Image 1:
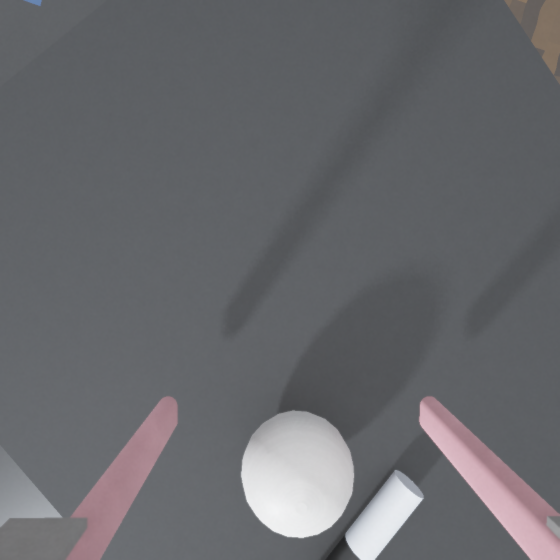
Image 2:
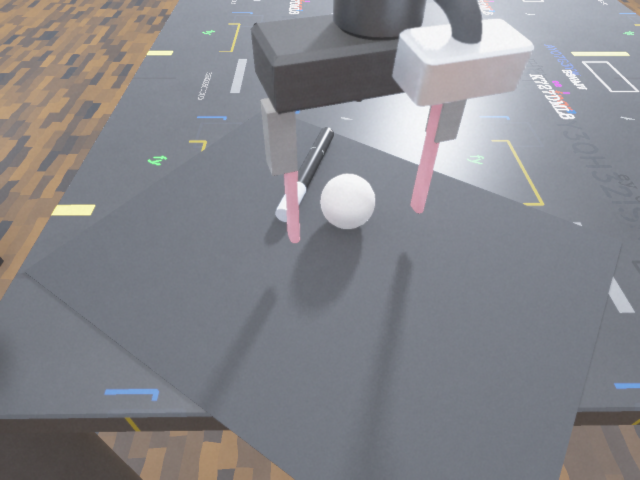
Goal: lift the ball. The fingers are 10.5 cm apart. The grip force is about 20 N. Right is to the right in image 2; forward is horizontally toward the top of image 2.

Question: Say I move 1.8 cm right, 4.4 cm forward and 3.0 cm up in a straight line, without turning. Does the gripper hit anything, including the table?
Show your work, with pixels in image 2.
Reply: Path of the gripper's tip: [357, 222] to [376, 162]
Height above the table: 2.1 cm to 5.1 cm
Nothing is in the way.
Answer: No.
